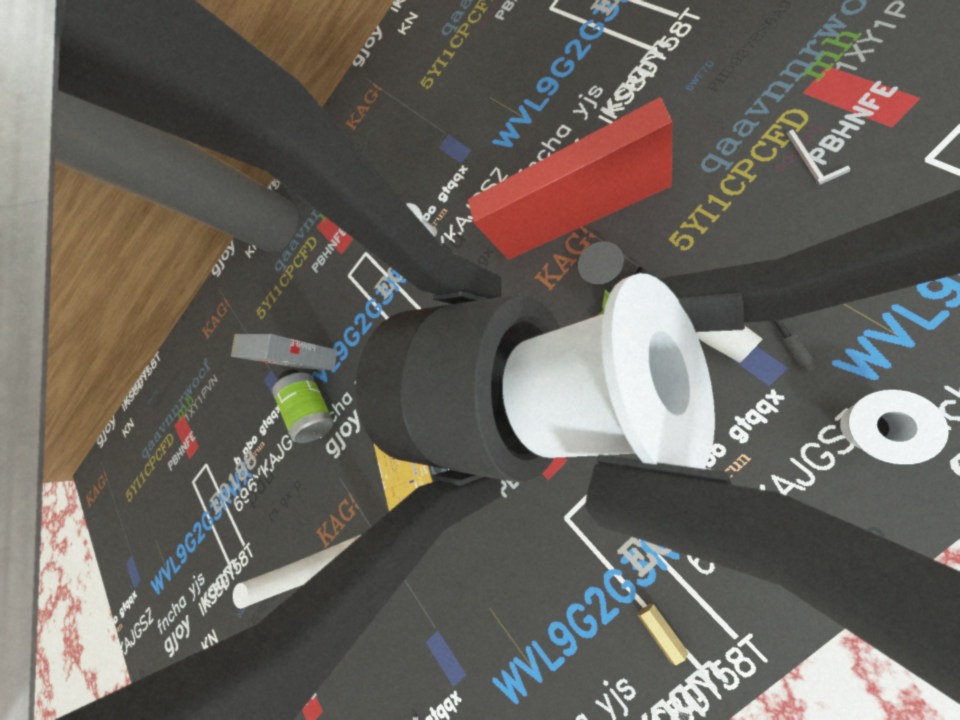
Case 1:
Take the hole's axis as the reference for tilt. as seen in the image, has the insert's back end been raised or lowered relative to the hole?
it's been raised.

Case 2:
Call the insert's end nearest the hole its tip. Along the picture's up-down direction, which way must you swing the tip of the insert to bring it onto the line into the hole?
Upward

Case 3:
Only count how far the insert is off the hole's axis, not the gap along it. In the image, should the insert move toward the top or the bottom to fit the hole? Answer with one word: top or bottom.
top

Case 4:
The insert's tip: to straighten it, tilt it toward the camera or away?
Toward, by 12°.

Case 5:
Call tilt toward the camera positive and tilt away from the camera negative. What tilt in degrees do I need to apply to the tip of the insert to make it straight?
+12°

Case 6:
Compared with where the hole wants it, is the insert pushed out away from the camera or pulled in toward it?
Pulled in

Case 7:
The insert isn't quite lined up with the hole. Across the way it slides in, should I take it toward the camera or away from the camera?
away
